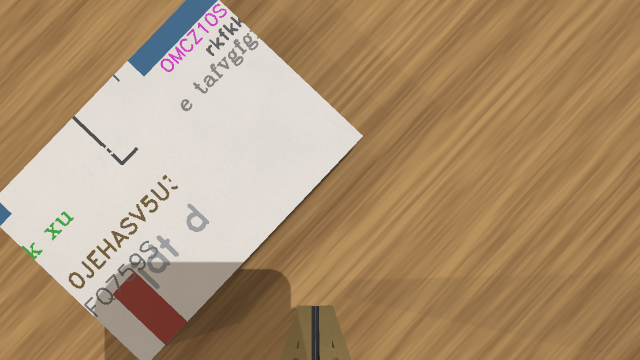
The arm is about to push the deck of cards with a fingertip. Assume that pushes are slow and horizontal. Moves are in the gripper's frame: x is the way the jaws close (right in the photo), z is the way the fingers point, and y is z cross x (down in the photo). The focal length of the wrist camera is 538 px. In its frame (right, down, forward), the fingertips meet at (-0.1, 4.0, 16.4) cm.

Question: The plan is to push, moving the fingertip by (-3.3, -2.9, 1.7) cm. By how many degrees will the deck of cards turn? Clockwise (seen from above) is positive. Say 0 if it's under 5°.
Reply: 0
